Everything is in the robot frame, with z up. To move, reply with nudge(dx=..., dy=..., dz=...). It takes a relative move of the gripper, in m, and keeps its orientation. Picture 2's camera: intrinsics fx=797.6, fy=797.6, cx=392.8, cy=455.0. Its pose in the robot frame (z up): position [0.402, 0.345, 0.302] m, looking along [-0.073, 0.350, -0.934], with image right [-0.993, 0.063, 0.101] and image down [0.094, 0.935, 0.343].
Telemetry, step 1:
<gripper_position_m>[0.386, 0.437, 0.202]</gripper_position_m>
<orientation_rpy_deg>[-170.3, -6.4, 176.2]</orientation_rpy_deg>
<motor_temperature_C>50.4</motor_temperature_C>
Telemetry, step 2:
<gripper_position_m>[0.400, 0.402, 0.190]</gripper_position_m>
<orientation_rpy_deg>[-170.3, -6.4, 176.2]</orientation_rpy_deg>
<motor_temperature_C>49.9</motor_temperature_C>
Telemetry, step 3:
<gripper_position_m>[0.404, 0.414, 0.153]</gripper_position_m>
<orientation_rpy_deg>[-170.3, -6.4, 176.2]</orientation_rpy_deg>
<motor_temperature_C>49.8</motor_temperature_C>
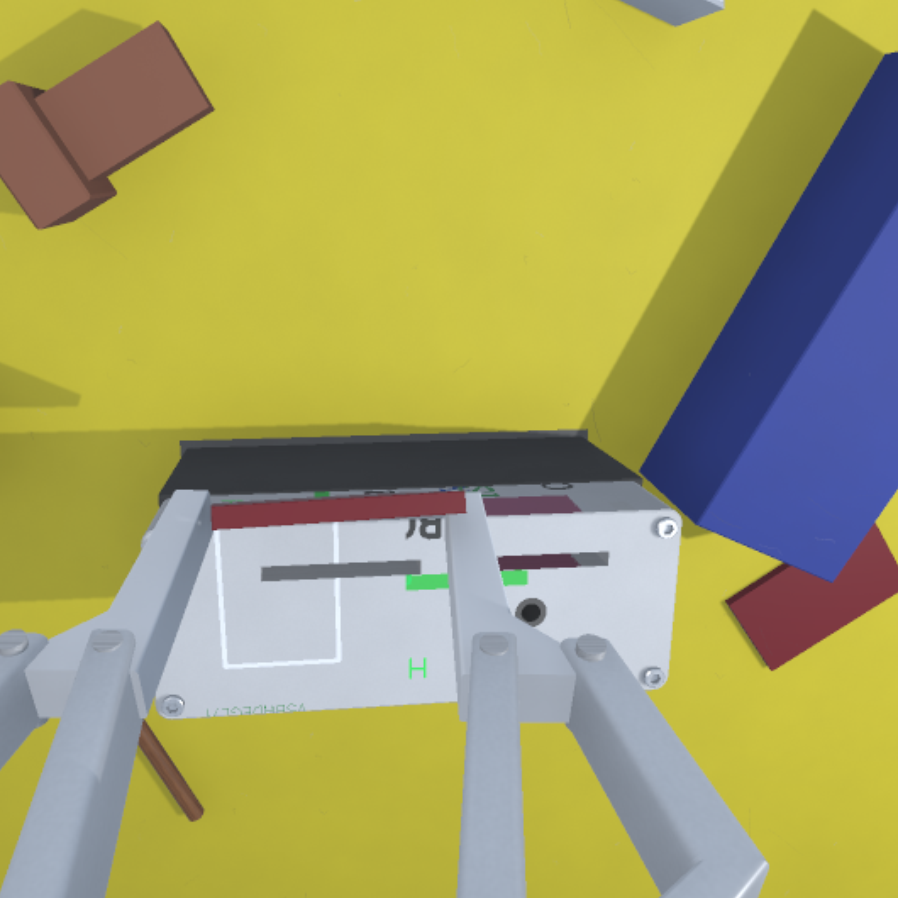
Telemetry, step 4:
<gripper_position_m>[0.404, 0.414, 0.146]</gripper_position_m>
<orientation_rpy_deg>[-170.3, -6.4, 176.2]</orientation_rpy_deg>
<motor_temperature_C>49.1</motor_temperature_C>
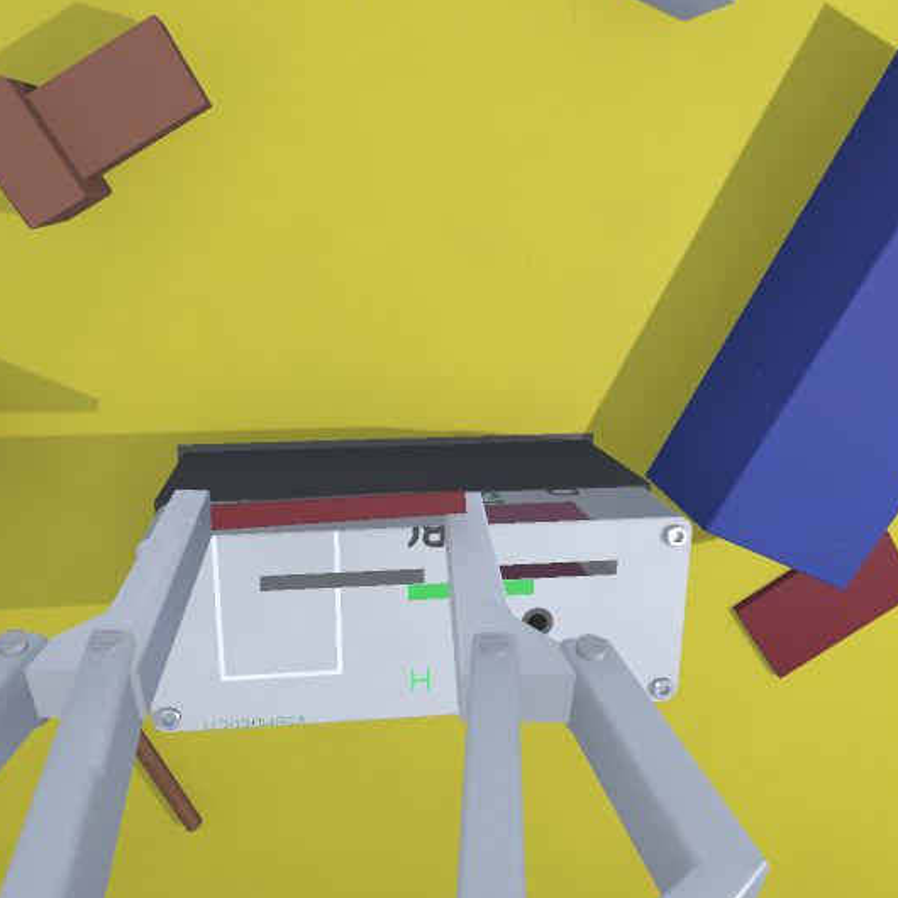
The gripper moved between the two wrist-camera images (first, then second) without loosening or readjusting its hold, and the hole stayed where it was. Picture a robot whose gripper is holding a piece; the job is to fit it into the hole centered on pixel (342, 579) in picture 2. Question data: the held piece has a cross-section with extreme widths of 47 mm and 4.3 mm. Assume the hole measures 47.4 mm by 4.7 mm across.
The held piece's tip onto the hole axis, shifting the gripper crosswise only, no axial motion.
nudge(dx=-0.009, dy=0.025, dz=0.002)

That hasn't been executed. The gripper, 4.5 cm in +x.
nudge(dx=0.045, dy=0.000, dz=0.000)

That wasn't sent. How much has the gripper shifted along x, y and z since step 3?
[0.000, 0.000, -0.007]
